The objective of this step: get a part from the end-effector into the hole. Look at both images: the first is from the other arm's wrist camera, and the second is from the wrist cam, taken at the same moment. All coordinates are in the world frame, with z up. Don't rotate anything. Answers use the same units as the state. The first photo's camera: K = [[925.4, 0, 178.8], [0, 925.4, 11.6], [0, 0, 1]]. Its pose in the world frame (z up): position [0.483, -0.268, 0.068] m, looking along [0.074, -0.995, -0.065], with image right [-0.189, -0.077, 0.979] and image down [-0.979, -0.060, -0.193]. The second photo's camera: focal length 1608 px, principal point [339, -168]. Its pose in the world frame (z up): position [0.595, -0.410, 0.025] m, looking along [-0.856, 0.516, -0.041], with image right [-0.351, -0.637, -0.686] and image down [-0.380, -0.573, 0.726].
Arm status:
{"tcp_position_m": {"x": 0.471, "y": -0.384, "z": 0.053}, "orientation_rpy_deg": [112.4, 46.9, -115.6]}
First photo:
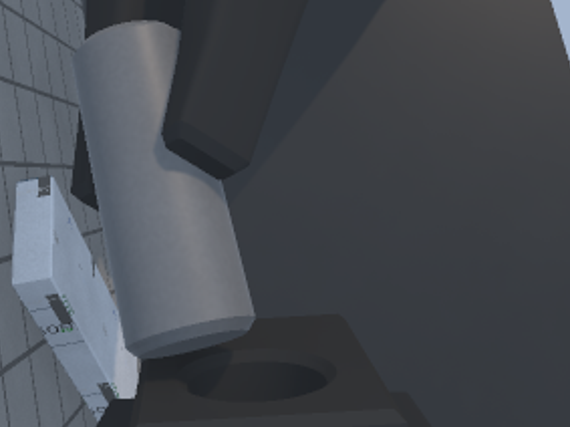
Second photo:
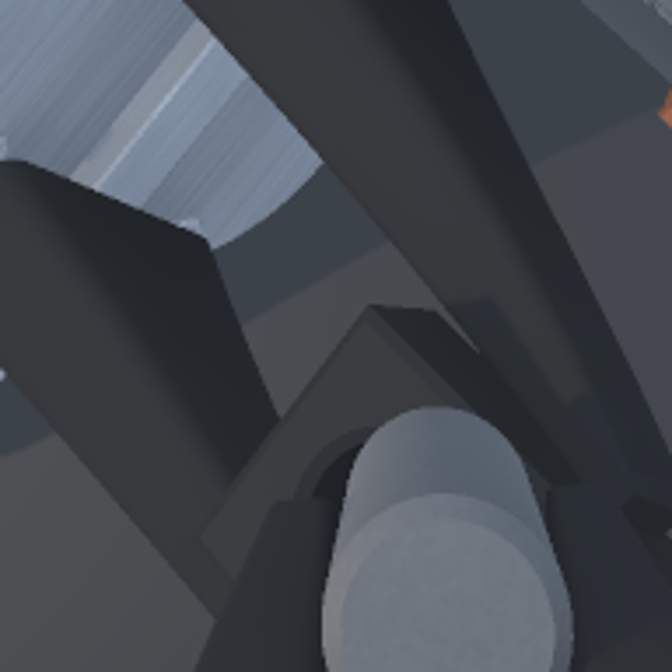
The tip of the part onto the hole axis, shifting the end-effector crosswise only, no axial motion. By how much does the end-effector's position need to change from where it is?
{"x": -0.001, "y": 0.002, "z": 0.007}
